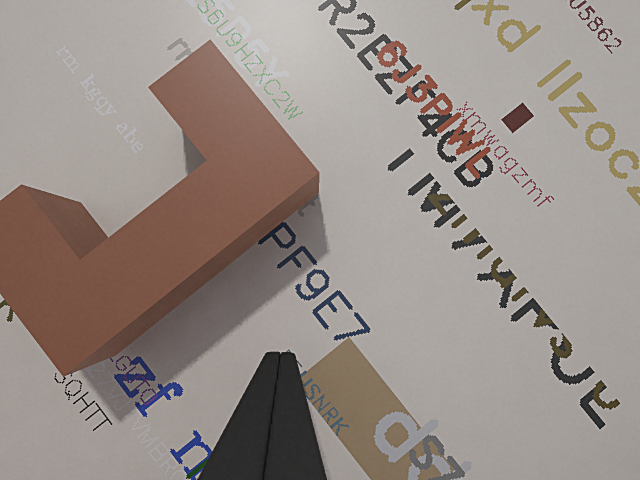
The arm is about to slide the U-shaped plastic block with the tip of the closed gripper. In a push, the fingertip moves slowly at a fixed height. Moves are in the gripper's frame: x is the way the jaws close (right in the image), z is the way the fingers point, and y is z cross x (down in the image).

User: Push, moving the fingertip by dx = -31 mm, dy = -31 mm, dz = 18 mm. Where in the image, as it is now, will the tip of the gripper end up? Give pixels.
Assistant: (184, 240)

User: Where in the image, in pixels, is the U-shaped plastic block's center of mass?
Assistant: (167, 221)

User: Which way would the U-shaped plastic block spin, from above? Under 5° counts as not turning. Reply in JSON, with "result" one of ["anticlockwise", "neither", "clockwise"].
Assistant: {"result": "neither"}
